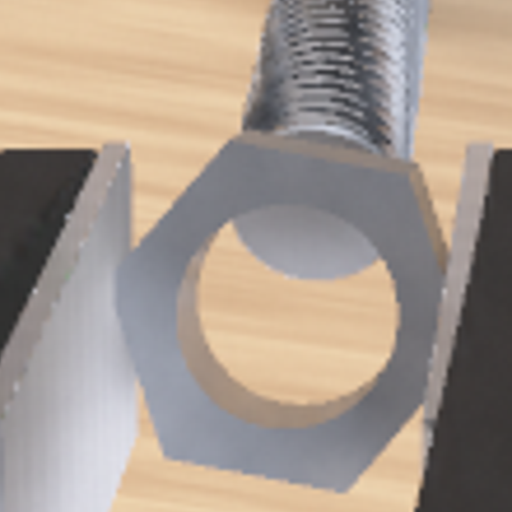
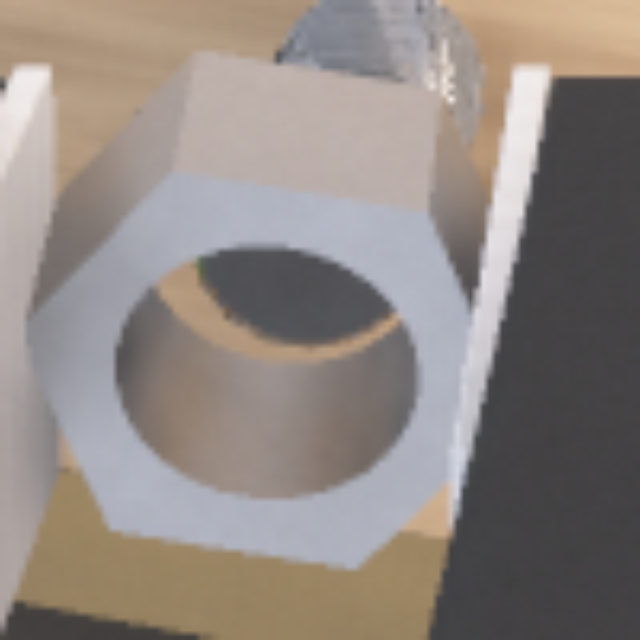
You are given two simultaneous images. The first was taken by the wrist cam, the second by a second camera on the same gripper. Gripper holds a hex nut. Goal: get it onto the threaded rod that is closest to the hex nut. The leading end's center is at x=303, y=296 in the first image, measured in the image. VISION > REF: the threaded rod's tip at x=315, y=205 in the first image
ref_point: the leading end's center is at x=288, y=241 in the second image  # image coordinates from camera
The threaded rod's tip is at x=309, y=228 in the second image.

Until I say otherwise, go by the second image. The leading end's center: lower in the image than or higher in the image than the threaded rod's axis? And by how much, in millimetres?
Higher, 1 mm
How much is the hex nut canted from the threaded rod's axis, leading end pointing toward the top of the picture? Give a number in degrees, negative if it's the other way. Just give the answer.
22
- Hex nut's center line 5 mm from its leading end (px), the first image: x=291, y=311
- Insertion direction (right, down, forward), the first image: [-0.01, -0.29, 0.96]
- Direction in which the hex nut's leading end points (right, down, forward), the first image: [0.00, 0.08, 1.00]
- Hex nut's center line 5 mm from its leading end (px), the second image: x=272, y=337
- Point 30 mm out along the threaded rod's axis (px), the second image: x=187, y=476
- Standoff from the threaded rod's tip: 6 mm
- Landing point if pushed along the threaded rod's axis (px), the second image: x=309, y=198
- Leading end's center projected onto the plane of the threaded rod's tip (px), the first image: x=315, y=225
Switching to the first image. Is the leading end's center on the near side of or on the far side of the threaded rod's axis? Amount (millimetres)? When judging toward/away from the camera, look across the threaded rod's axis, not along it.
Far side, 1 mm
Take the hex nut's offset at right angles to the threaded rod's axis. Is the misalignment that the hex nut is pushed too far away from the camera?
Yes
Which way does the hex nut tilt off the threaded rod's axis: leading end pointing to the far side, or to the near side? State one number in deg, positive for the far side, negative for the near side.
22
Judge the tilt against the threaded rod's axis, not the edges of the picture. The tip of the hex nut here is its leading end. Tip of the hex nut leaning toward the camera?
No
